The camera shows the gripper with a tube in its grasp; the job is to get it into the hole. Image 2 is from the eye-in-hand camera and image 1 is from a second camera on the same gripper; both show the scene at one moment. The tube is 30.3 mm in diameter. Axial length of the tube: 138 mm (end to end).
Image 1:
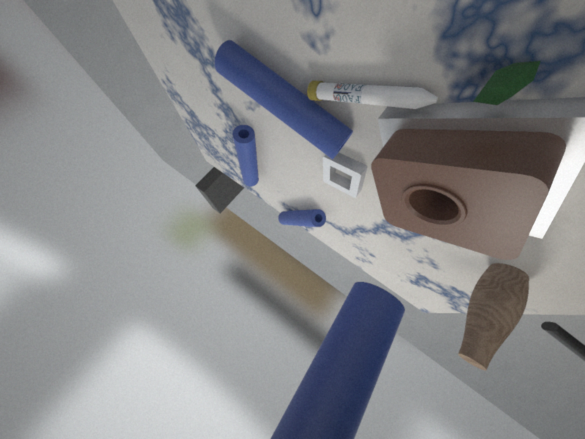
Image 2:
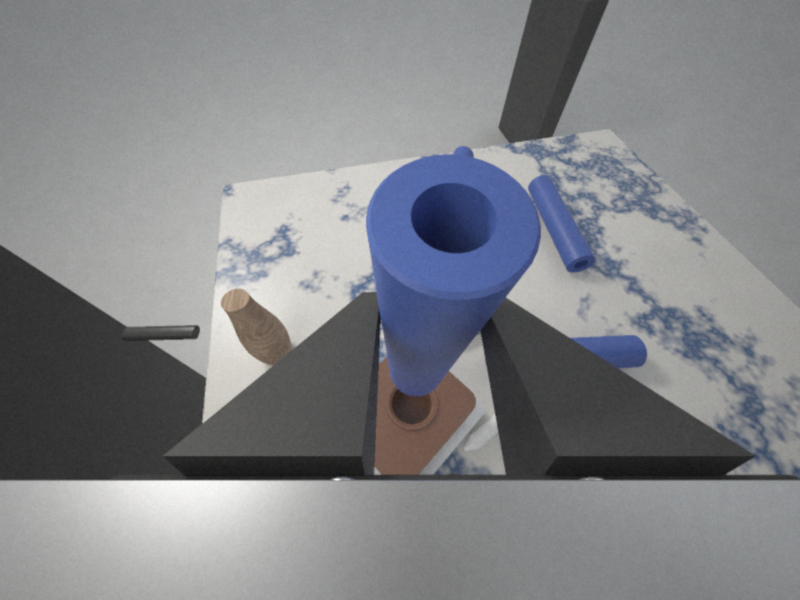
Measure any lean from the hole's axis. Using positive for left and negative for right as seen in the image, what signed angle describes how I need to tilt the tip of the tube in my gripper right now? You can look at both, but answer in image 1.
-4°
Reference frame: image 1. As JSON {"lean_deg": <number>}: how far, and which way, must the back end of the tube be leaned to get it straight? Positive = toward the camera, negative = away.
{"lean_deg": -9}
